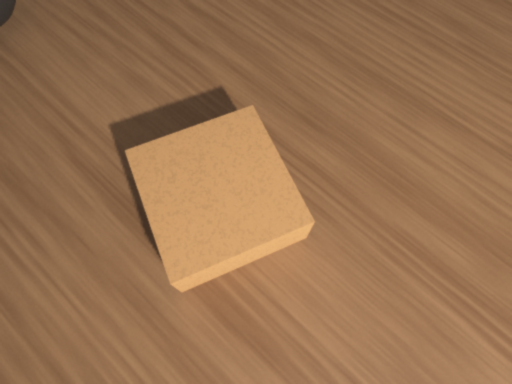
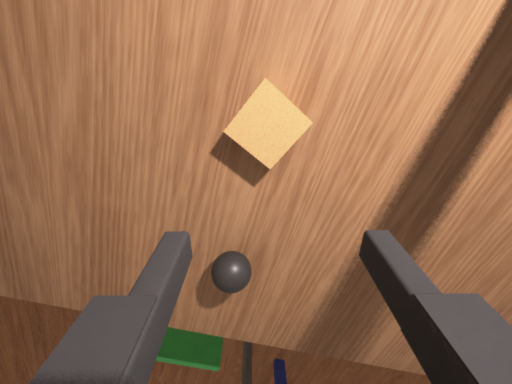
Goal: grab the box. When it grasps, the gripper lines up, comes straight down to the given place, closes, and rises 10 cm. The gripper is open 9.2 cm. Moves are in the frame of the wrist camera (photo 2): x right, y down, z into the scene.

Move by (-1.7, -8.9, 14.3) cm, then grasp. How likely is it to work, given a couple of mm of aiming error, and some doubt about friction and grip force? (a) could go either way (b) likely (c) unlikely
c

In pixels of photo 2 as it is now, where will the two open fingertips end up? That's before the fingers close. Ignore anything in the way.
(209, 139) and (290, 138)

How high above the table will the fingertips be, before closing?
1.3 cm

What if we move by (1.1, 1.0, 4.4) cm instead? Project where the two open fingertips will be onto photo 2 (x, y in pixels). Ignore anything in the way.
(223, 244) and (350, 243)

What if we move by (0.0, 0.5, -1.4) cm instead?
(183, 260) and (373, 259)

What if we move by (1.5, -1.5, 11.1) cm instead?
(235, 205) and (327, 204)

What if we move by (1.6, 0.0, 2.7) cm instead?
(226, 235) and (366, 234)

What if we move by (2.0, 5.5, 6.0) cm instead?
(237, 297) and (353, 297)

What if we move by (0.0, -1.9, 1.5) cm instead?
(197, 208) and (350, 207)

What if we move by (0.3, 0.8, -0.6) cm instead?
(194, 263) and (373, 262)
